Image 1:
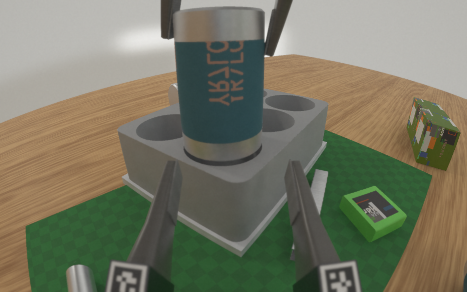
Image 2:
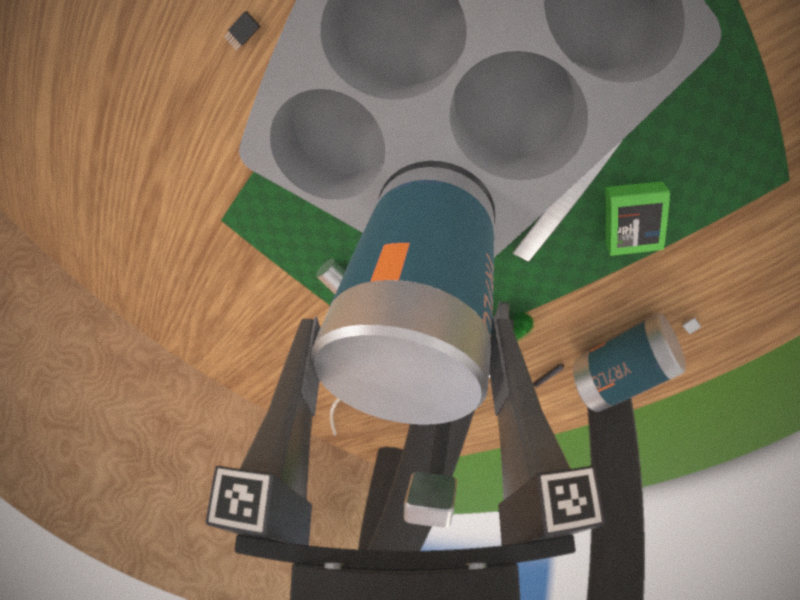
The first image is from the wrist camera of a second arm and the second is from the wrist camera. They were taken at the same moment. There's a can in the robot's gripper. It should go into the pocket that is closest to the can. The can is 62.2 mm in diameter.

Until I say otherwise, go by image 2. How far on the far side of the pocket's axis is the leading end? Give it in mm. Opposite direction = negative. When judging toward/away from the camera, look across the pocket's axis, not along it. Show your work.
Image 2: leading end at (435, 218), pocket at (435, 214)
Image 1: leading end at (222, 142), pocket at (222, 144)
Let g be the gap along the axis, d the offset away from image 2's camera, and s the offset to the right in image 2
s ≈ 0.2 mm
In image 2 it looks 1.9 mm out along the axis: 0.56 g + 0.83 d = 1.9
In image 1 it looks 1.8 mm out along the axis: 0.88 g - 0.46 d - 0.12 s = 1.8
Solving: g = 2.4 mm, d = 0.7 mm
Answer: 0.7

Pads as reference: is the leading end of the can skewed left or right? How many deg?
Right, 11°
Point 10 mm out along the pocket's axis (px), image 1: (222, 133)
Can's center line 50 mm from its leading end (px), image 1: (220, 81)
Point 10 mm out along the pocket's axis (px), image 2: (433, 225)
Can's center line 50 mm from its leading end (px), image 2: (420, 283)
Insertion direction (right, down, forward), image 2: [0.18, -0.72, 0.67]
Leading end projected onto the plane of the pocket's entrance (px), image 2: (435, 215)
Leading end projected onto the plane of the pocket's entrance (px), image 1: (222, 145)
